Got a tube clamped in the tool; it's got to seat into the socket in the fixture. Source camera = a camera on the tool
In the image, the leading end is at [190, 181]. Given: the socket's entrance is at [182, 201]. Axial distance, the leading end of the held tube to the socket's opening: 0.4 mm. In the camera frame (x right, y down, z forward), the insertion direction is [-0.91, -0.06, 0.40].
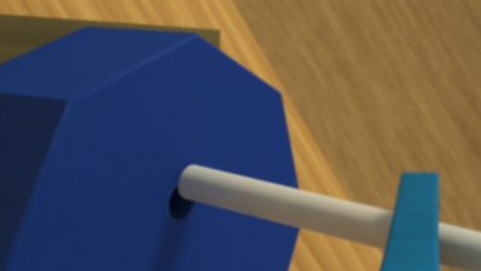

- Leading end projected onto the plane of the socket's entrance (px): [188, 181]
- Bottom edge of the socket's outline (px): [179, 219]

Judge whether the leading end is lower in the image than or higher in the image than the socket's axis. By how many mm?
Higher, 4.4 mm

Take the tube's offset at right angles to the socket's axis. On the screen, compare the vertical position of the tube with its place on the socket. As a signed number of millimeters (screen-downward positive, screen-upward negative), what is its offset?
-4.4 mm

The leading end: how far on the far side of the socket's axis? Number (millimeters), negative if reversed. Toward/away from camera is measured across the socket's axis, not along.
+0.5
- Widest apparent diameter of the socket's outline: 36 px
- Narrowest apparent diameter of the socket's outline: 23 px
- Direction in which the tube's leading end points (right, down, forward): [-0.90, -0.13, 0.41]
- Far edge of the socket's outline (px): [194, 203]

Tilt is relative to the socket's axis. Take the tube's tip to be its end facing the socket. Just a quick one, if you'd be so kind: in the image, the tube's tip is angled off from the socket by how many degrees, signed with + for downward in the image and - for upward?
-4°

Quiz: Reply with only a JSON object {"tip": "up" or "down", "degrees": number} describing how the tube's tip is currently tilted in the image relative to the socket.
{"tip": "up", "degrees": 4}
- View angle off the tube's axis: 51 degrees
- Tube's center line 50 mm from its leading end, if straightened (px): [398, 213]
